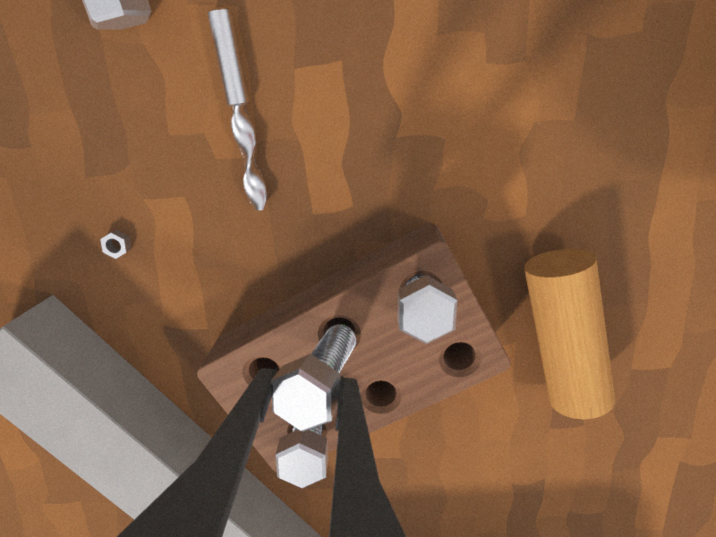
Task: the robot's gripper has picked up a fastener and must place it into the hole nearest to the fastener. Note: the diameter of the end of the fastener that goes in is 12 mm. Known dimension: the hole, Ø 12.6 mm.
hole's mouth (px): (339, 334)
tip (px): (341, 337)
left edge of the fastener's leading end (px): (327, 334)
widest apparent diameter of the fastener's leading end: 30 px
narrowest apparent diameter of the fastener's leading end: 26 px
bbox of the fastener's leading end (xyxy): [327, 323, 356, 351]
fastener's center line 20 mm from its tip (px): (325, 363)
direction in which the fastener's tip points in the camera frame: [0.25, -0.30, 0.92]
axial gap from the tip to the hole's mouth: 1.4 mm
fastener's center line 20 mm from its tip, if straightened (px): (338, 366)
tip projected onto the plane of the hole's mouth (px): (341, 336)

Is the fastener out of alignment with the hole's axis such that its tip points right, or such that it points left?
right

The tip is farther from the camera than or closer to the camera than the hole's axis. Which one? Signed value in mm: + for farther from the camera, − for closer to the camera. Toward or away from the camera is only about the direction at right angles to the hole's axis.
0.5

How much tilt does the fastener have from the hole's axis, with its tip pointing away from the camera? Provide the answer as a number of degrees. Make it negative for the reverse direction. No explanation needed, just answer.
1
